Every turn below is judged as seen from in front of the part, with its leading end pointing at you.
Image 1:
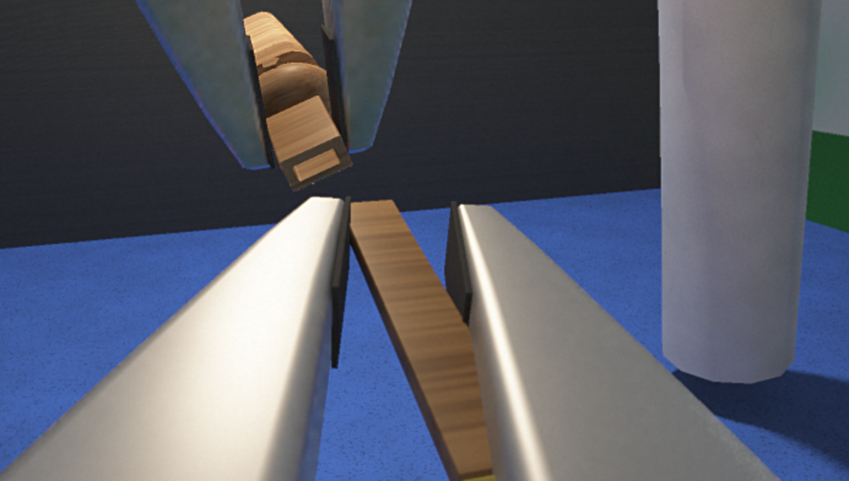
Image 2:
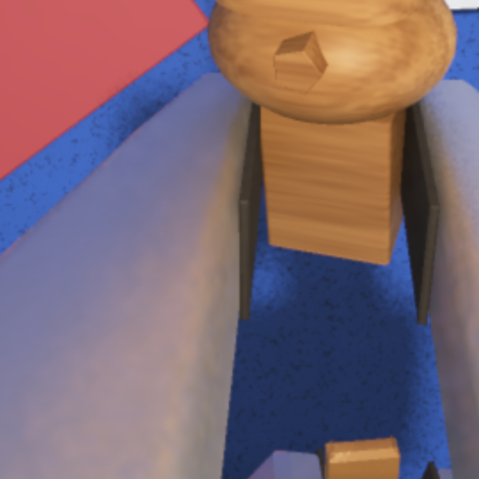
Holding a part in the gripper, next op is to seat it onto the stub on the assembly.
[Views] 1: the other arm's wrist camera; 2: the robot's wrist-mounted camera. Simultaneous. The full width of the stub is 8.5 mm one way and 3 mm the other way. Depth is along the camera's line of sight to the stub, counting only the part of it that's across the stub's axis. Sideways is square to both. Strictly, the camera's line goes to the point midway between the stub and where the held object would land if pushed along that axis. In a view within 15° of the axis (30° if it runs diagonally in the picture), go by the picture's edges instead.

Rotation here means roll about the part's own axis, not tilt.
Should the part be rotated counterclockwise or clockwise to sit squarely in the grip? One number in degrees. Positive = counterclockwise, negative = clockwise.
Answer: -15

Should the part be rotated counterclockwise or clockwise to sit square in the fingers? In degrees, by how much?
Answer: Clockwise, 15°
